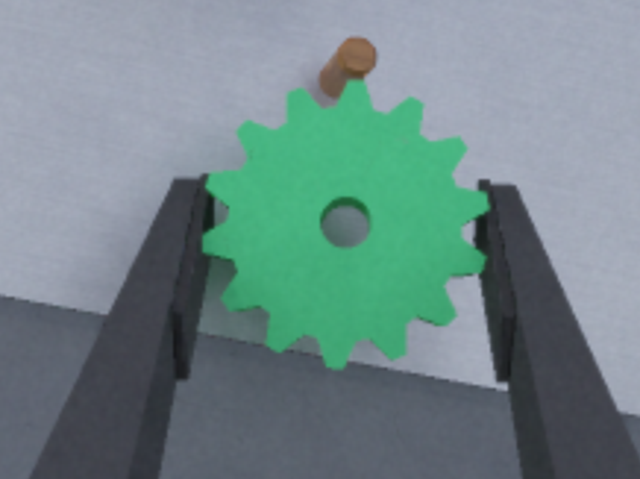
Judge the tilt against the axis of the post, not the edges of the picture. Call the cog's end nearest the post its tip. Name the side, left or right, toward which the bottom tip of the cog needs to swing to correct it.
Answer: left
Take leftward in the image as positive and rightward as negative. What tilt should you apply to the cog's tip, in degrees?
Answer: 9.1°
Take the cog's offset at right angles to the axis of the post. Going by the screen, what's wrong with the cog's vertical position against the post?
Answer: It's low
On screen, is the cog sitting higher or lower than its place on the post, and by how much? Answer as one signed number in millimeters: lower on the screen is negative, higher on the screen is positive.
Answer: -26.4 mm
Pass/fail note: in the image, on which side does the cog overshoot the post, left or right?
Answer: Left
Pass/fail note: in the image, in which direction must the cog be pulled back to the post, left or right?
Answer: Right
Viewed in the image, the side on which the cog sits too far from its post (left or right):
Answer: Left
